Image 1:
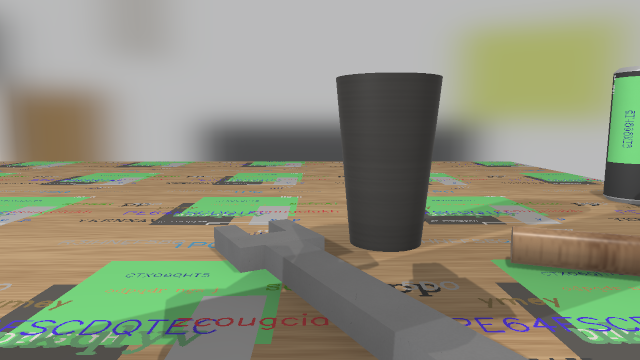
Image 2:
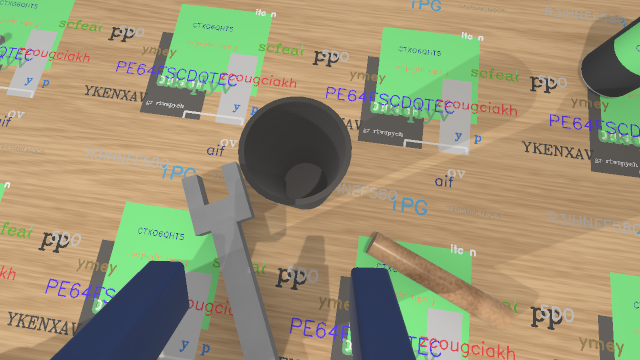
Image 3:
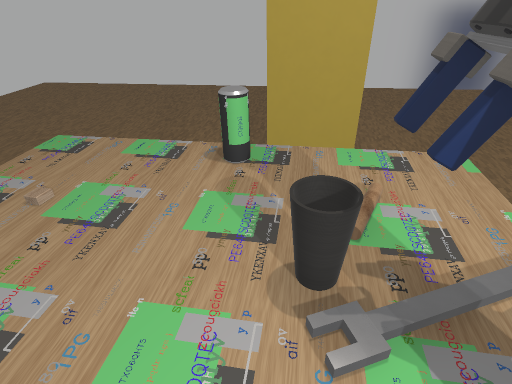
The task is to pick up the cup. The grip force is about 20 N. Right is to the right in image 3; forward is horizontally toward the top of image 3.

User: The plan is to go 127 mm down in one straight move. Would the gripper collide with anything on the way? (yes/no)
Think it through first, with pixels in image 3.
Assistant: Path of the gripper's tip: [418, 142] to [387, 254]
Height above the table: 160 mm to 33 mm
Nothing is in the way.
Answer: no
